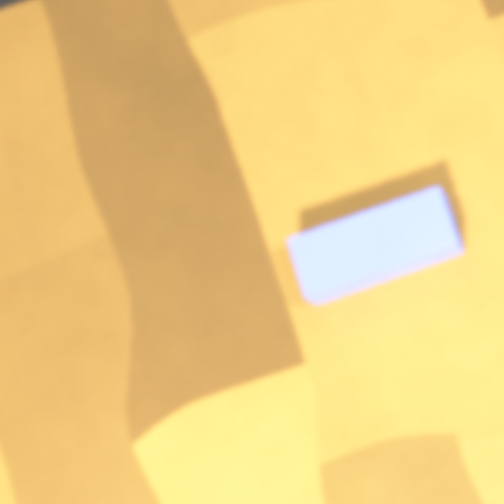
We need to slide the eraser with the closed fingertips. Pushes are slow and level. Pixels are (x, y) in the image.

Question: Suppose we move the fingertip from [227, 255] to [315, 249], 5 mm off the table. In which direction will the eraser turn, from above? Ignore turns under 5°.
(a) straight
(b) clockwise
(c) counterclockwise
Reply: a
